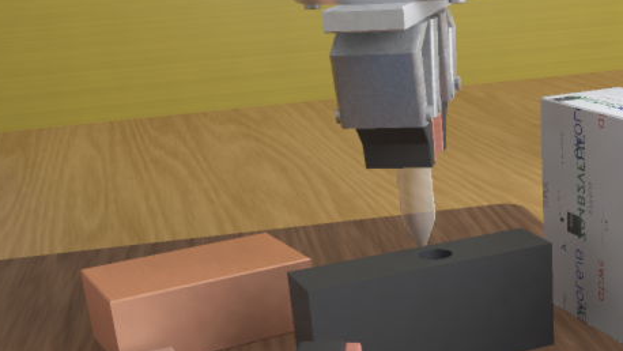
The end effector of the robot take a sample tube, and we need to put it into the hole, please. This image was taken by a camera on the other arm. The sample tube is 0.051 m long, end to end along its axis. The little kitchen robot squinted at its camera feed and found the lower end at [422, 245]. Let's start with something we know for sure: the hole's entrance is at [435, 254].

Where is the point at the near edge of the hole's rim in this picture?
[435, 259]

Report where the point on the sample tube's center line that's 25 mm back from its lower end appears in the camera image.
[414, 177]

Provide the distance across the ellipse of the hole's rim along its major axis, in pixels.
35 px

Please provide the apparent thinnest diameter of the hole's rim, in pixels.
10 px

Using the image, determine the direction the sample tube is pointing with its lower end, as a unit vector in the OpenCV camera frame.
[0.07, 0.83, 0.55]

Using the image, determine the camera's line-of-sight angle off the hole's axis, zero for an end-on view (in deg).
73°

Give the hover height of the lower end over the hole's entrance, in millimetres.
3.4 mm

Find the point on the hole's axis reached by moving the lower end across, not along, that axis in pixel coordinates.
[434, 244]

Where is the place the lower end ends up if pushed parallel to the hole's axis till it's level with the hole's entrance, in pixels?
[422, 254]

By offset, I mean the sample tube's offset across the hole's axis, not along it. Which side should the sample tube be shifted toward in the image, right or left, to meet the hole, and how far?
Right, 4.3 mm

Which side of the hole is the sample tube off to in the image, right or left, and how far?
Left, 4.3 mm

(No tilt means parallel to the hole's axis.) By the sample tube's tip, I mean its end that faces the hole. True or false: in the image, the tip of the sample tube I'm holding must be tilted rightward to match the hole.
False

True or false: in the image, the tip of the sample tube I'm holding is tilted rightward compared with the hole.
True

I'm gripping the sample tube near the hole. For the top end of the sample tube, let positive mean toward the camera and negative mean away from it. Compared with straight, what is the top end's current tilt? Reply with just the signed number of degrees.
11

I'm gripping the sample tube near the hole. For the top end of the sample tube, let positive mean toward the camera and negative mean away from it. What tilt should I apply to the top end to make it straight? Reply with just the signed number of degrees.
-11

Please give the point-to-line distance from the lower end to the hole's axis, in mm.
4.4 mm
